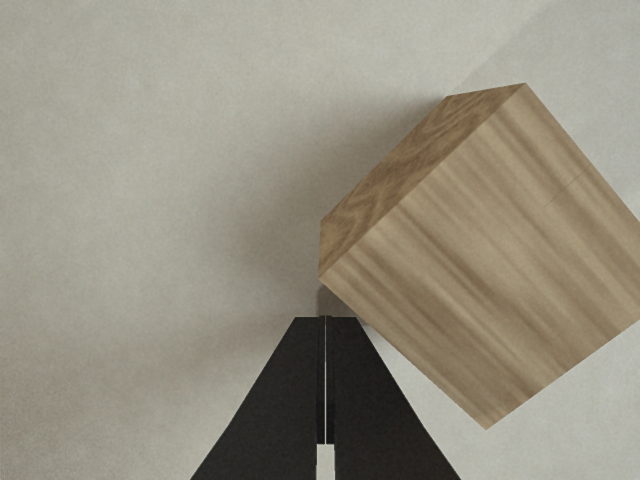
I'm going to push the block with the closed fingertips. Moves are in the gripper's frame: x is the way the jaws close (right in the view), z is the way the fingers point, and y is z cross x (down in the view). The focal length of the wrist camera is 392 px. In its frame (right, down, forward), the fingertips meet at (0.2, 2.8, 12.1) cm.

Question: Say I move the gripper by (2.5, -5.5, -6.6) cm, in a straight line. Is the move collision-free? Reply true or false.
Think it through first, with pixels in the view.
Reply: Path of the gripper's tip: (325, 331) to (562, 202)
Height above the table: 0.5 cm to 7.1 cm
After 1.3 cm, a finger hits the block at (414, 363).
Answer: false

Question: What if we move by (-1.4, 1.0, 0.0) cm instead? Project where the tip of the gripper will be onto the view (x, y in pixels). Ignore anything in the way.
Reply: (282, 359)

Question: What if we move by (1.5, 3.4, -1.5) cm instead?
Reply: (374, 457)

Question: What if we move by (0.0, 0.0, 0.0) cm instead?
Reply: (325, 331)
